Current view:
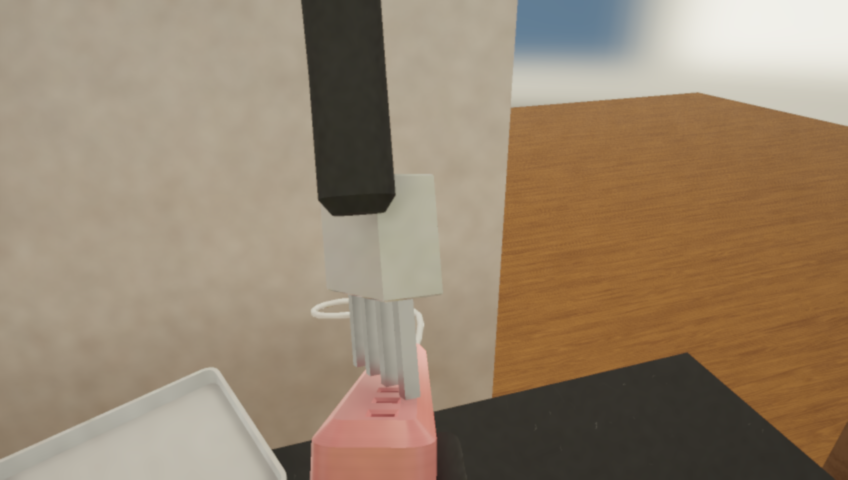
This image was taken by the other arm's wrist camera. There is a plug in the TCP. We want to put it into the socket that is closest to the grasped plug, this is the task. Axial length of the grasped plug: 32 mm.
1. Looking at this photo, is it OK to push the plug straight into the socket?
Not yet. Swing the plug's tail end 5° to the right and 6° away from the viewer, pivoting on its leading end. Turn it 24° clockwise, as seen from its tail end. Shift the plug 1.0 mm to the right and 7.8 mm toward the viewer. Then guide it straight in.

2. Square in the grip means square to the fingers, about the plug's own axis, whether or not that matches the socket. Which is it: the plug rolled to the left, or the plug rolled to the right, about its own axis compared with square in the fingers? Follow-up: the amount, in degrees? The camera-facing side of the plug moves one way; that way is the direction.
Right, 21°
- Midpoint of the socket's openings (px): (388, 394)
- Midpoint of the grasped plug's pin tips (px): (382, 378)
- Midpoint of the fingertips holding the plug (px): (367, 221)
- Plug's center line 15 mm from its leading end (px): (375, 290)
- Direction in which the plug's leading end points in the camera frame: [0.08, 1.00, -0.01]
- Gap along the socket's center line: 1.2 mm
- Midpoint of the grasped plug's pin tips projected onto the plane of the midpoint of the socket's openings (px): (382, 385)
